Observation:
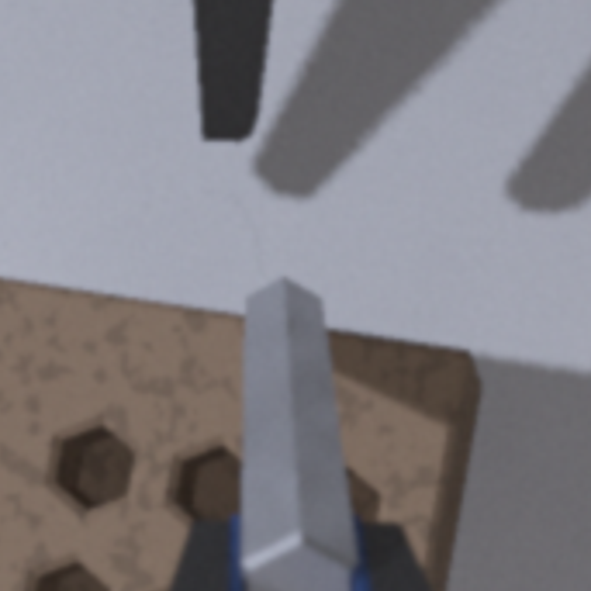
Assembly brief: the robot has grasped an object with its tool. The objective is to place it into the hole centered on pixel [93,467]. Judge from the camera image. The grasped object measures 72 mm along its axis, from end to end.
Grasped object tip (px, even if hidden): (283, 317)
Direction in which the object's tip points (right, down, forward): [0.04, -0.36, 0.93]
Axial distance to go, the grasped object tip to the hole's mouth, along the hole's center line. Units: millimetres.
Unclear when looking along the axis: probably 0 to 23 mm. A look from the side would settle it.
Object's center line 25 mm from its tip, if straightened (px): (245, 279)
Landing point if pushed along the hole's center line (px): (291, 325)
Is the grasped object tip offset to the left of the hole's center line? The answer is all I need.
No
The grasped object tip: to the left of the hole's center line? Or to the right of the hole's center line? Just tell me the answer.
Right
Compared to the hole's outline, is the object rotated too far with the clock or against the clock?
against
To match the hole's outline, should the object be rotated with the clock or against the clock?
with
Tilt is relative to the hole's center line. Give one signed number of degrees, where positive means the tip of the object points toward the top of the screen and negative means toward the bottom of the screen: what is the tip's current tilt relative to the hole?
24.4
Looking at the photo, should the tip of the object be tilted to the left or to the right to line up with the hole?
To the right.
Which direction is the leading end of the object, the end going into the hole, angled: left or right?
left
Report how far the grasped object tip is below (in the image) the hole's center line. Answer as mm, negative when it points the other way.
-15.5
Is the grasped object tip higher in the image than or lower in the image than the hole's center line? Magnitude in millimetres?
Higher, 15.5 mm
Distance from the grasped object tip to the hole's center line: 27.6 mm
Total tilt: 26.0 degrees
